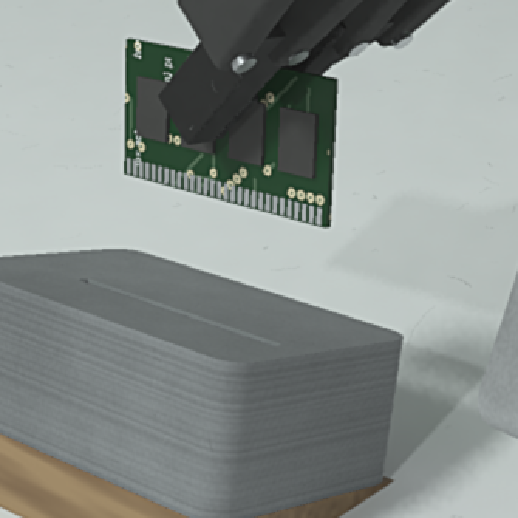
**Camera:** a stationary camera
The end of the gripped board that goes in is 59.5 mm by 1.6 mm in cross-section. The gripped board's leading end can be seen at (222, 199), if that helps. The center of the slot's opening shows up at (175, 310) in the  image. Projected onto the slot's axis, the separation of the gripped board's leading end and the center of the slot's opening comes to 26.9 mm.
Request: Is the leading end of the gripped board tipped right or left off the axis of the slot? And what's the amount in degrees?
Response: Right, 5.3°
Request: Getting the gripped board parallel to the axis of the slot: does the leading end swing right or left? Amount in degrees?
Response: Left, 5.3°
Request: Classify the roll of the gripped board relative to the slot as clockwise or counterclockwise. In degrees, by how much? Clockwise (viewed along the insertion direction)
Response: Counterclockwise, 0.6°
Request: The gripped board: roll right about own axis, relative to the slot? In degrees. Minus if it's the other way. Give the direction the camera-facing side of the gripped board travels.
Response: 0.6
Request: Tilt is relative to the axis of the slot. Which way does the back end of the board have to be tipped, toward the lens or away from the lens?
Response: Away from the lens
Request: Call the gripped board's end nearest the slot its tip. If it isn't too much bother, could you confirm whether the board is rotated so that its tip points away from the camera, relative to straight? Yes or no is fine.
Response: Yes
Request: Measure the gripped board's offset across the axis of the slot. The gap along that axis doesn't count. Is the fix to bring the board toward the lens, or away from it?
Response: Away from the lens, 6.9 mm.
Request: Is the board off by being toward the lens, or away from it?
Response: Toward the lens, 6.9 mm.
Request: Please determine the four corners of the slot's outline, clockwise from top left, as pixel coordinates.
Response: (82, 280), (89, 279), (278, 343), (271, 344)
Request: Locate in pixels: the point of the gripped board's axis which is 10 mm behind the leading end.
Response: (223, 154)
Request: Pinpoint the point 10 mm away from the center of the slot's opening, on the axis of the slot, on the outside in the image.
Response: (180, 266)
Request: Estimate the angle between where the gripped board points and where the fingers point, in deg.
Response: 45.1°
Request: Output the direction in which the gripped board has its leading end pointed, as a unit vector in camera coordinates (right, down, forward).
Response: [-0.05, 0.96, 0.27]
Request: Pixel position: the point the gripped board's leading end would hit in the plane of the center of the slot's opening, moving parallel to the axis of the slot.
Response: (207, 321)
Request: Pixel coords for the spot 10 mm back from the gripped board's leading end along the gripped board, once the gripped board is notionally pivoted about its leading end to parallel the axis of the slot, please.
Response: (228, 153)
